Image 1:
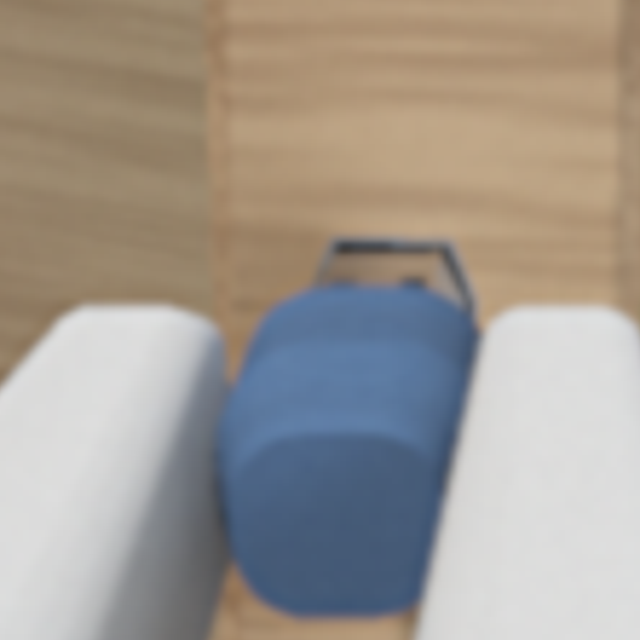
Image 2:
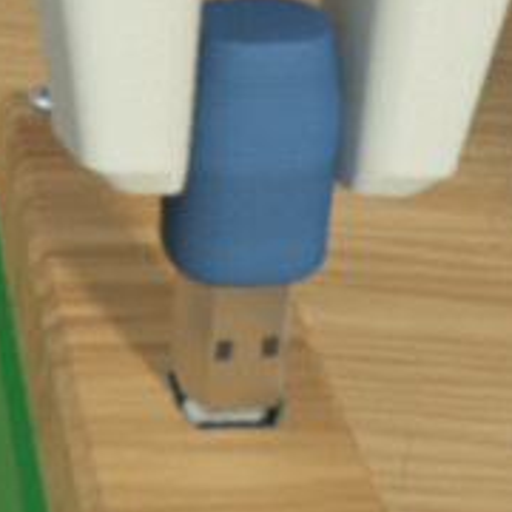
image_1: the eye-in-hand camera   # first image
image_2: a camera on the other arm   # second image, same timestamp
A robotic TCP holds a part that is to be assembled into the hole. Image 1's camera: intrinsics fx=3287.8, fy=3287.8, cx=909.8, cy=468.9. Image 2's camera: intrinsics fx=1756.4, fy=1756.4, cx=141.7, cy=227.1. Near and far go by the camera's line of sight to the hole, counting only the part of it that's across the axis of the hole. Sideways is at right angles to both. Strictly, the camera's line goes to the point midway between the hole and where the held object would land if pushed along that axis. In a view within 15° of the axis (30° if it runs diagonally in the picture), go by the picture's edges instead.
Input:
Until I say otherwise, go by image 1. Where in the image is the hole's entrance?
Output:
[393, 312]
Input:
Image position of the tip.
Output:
[390, 319]
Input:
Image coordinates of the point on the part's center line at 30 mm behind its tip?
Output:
[339, 523]
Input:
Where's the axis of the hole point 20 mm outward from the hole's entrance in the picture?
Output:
[341, 437]
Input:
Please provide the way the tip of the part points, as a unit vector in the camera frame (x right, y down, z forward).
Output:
[-0.08, -0.34, 0.94]
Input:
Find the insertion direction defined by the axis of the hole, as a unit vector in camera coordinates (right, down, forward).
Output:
[-0.03, -0.34, 0.94]
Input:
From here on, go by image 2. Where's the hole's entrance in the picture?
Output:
[227, 399]
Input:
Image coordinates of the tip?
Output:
[229, 384]
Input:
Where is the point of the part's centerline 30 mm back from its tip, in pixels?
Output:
[259, 24]
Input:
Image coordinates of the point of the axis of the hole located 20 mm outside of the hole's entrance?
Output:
[259, 170]
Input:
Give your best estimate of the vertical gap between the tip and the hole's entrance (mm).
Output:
1 mm
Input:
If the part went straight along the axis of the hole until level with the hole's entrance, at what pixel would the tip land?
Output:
[227, 399]
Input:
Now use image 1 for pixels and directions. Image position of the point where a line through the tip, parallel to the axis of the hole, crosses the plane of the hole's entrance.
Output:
[393, 312]
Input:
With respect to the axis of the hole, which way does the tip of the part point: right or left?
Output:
left
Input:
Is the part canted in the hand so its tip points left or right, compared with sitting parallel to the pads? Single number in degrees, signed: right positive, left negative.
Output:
-4
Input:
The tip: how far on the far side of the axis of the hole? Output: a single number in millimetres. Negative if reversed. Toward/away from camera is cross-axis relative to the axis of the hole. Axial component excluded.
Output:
0
